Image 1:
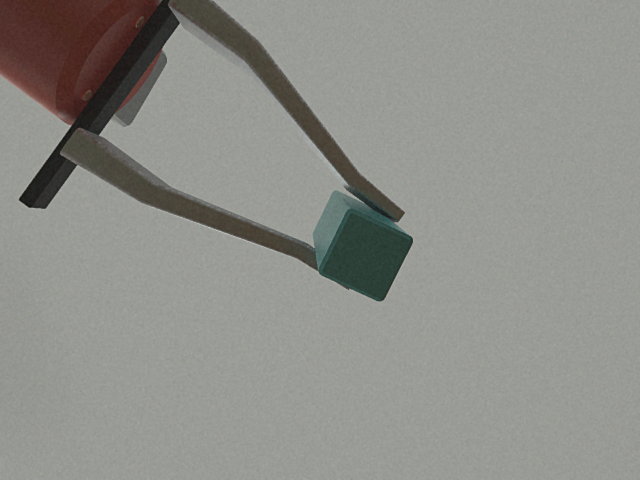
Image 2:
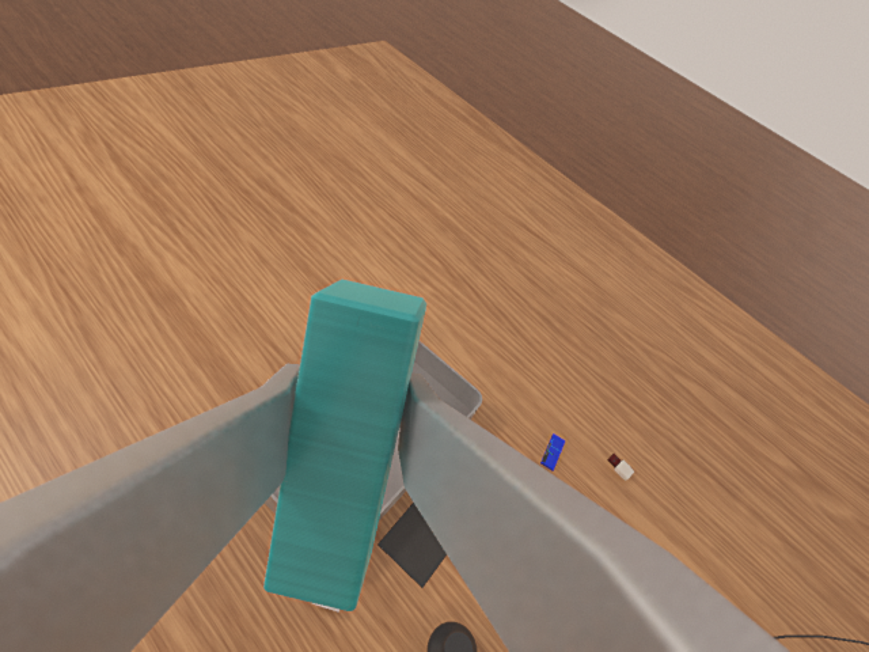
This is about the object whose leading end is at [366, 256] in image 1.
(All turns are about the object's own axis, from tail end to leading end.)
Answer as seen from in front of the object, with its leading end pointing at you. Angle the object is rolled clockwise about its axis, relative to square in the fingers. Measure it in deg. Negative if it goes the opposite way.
-11
